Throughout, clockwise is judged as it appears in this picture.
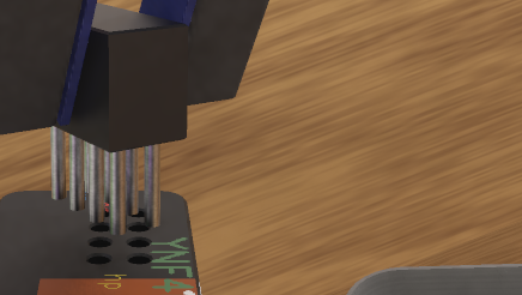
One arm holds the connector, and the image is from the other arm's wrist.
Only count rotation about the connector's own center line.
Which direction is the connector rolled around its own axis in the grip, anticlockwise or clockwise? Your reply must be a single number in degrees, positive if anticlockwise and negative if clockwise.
5

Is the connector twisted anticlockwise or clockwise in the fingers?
anticlockwise

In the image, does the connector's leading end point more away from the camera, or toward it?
away
